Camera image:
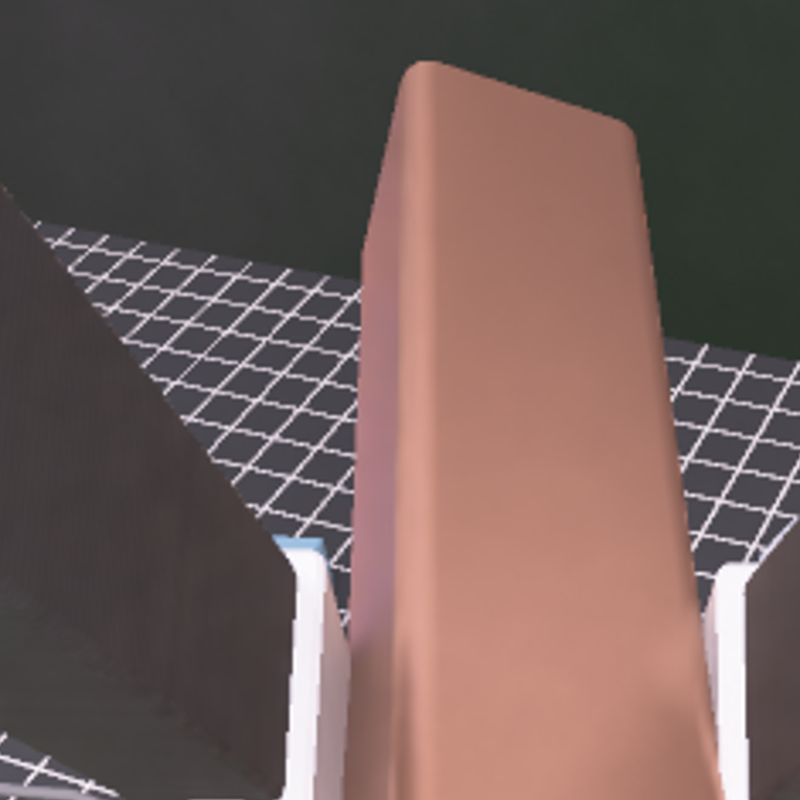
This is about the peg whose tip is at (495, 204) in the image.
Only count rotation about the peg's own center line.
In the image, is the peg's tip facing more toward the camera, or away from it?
away
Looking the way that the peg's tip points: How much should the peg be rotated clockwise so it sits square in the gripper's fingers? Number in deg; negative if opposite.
-16
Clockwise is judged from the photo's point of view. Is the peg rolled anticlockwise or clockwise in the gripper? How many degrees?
clockwise, 16 degrees
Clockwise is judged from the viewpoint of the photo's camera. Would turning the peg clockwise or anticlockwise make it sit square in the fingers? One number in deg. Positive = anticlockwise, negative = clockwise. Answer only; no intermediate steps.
16
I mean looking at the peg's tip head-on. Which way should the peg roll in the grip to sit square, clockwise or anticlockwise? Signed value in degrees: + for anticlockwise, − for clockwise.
-16
